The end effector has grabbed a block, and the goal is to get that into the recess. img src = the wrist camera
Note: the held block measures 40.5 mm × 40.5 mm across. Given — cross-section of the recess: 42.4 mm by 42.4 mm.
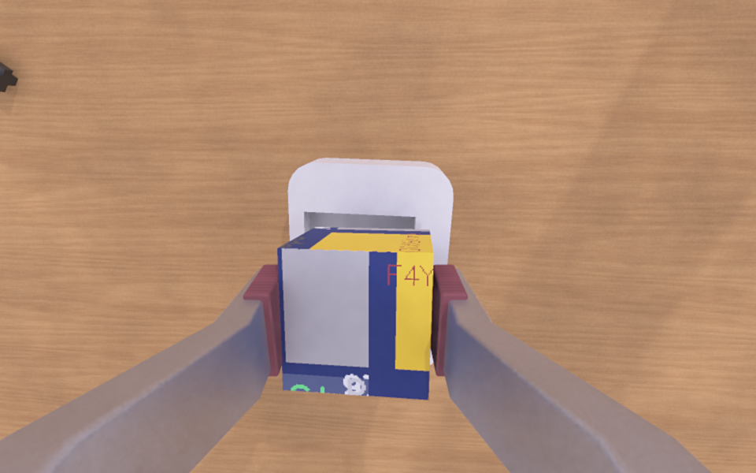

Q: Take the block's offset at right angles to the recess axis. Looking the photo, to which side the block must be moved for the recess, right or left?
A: Left
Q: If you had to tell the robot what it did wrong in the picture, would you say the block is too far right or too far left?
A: I'd say it's too far right.
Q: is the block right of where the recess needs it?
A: yes
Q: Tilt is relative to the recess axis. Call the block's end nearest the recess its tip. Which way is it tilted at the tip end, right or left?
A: right
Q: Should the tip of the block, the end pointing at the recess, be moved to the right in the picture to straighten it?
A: No
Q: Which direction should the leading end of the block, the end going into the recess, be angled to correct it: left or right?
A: left
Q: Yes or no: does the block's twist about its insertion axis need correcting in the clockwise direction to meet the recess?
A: Yes
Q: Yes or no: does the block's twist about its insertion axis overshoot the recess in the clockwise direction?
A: No
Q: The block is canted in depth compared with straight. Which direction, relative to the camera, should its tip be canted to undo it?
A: Toward the camera
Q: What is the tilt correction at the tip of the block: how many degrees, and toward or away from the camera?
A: 6° toward the camera
